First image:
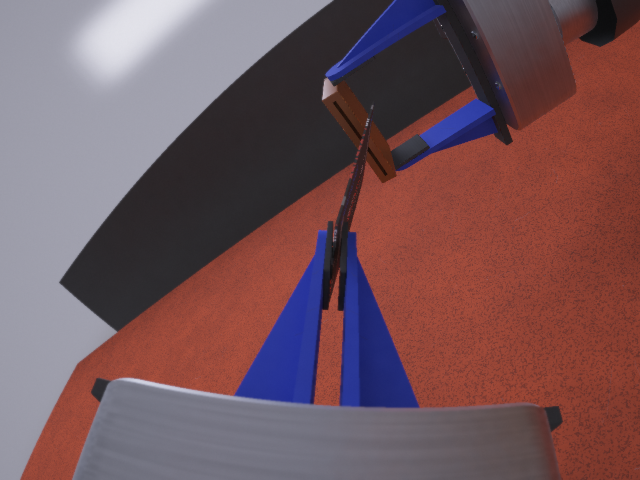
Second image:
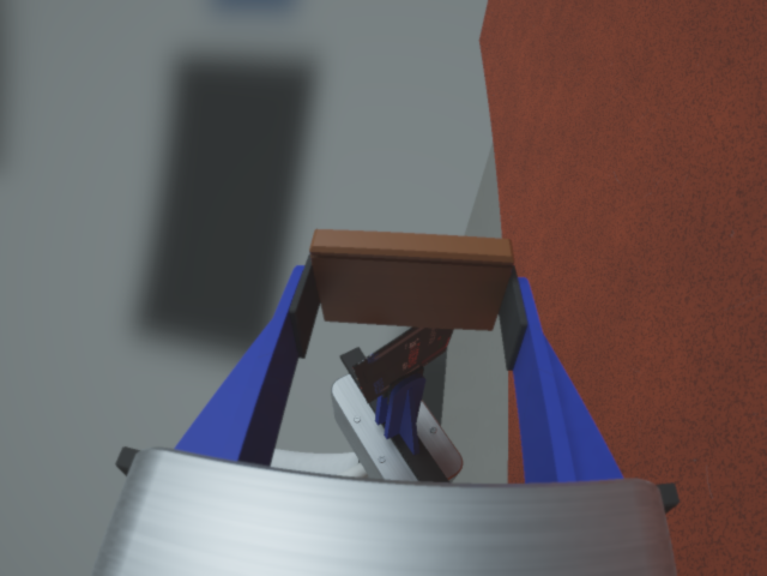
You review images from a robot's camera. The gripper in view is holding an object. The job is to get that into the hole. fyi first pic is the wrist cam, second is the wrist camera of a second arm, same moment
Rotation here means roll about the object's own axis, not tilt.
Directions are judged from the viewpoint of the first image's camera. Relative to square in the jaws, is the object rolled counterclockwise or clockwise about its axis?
clockwise
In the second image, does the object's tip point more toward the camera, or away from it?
toward
